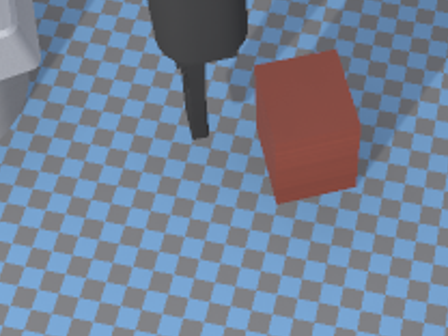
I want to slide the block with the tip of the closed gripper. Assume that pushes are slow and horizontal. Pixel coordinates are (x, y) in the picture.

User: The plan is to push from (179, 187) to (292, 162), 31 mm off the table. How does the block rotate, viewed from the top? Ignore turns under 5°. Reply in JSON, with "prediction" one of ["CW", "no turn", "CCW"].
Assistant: {"prediction": "CCW"}
